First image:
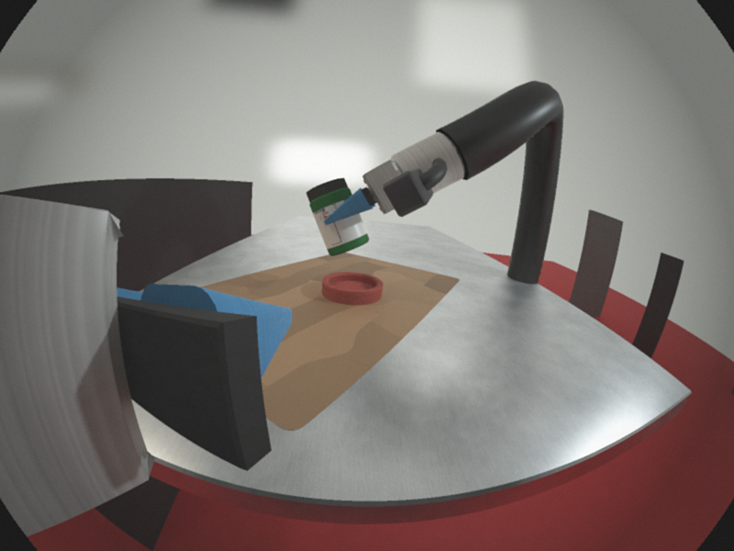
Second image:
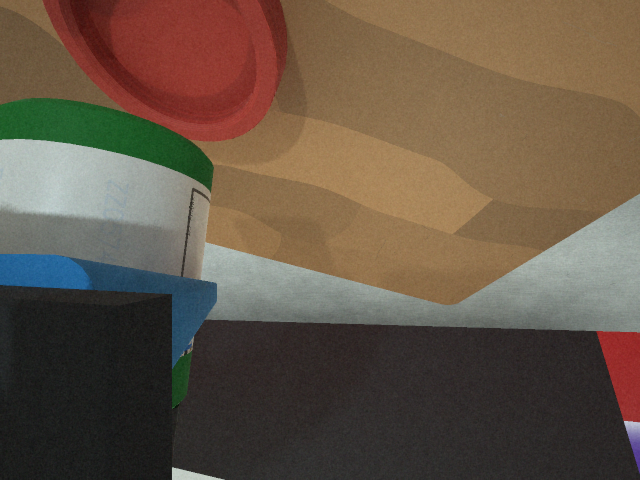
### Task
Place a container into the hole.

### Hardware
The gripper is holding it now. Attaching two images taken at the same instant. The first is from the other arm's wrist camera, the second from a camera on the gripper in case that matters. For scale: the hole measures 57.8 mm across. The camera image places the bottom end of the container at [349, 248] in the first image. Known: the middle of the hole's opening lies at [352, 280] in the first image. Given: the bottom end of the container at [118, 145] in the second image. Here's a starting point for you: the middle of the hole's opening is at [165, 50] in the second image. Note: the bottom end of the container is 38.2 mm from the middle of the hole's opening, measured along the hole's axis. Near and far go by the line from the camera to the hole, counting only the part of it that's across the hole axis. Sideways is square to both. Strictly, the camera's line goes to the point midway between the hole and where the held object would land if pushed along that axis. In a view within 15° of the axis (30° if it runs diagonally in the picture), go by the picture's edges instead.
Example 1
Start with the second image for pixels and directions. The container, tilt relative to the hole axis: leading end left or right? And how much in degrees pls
Left, 22°
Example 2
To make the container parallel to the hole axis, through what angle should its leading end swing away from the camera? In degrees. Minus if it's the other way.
14
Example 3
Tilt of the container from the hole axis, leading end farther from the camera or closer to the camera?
Closer
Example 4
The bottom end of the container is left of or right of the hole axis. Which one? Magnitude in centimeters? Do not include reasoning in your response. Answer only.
Right, 0.51 cm
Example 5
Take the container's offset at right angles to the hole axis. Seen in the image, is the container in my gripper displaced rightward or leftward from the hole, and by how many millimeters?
Rightward, 5.1 mm
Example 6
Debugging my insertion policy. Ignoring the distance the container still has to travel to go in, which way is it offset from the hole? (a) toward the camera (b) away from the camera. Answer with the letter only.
b
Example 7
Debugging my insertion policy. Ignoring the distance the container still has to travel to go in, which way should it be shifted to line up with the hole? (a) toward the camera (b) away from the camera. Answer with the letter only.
a
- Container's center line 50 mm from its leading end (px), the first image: [333, 207]
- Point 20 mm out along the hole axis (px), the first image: [353, 264]
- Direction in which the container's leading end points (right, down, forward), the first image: [0.35, 0.91, 0.22]
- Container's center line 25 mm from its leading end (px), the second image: [103, 238]
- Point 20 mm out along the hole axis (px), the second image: [136, 86]
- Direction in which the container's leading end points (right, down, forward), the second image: [0.07, -0.99, 0.14]
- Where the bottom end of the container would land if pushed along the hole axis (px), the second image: [175, 69]
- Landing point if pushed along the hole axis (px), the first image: [347, 280]
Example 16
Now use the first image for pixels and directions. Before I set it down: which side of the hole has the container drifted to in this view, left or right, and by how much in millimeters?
Left, 5.9 millimeters
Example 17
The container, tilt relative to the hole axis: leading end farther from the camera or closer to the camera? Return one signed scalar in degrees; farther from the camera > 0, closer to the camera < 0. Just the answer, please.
-5
